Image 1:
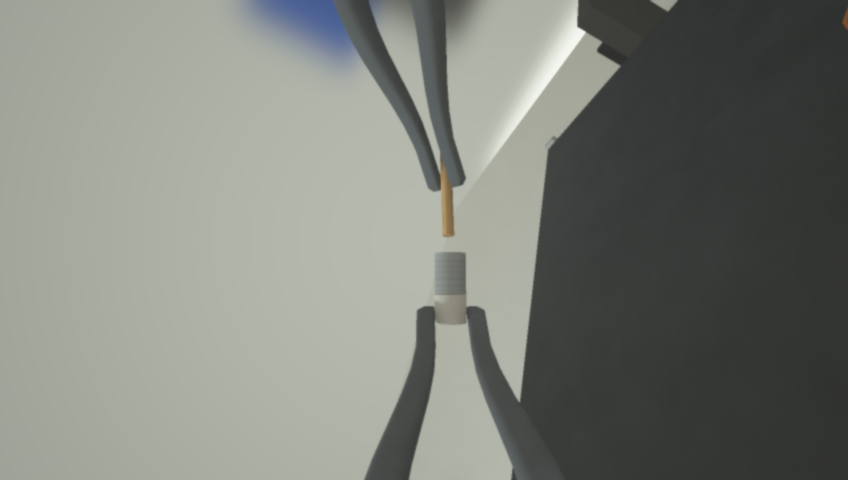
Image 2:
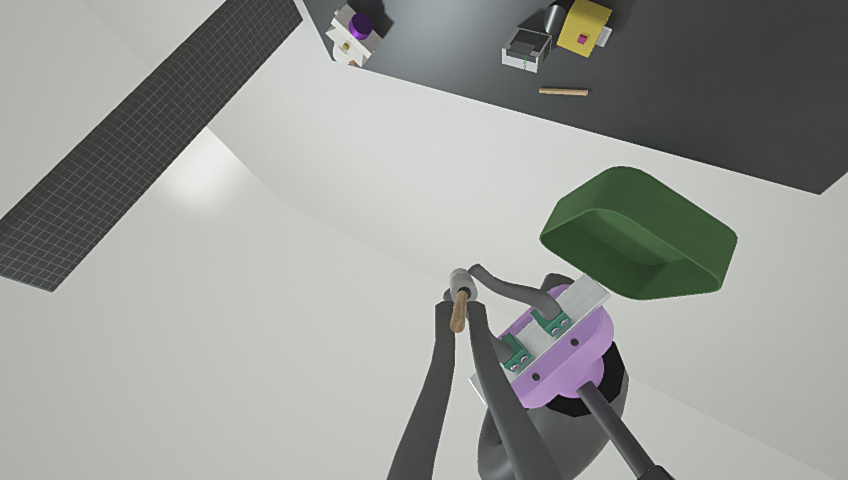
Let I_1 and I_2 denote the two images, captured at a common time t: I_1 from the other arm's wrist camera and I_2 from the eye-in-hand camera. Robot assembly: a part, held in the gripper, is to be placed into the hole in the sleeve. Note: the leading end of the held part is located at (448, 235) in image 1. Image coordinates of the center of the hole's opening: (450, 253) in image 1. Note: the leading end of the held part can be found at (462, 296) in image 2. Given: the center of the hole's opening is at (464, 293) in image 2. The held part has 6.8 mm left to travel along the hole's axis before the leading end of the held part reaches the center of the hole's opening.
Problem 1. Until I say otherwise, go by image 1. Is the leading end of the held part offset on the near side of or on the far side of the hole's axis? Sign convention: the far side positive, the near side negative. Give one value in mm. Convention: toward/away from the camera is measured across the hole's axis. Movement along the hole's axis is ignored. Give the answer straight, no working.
2

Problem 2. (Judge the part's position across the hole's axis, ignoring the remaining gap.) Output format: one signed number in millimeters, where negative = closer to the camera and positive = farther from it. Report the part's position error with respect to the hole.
2

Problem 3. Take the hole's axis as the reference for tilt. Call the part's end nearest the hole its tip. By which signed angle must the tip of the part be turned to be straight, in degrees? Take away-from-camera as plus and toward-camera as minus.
+8°

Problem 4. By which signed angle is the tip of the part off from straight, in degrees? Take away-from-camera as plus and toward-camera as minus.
-8°
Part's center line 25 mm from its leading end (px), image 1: (446, 175)
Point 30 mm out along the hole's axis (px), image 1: (449, 175)
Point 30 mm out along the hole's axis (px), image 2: (471, 316)
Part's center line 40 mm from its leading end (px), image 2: (458, 320)
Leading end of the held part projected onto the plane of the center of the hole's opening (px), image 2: (460, 291)
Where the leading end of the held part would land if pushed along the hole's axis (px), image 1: (448, 253)

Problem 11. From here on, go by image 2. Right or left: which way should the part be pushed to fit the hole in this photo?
It should be pushed to the right.

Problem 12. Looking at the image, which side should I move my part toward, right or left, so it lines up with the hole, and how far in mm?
Right, 1 mm

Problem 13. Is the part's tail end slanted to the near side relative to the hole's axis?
Yes
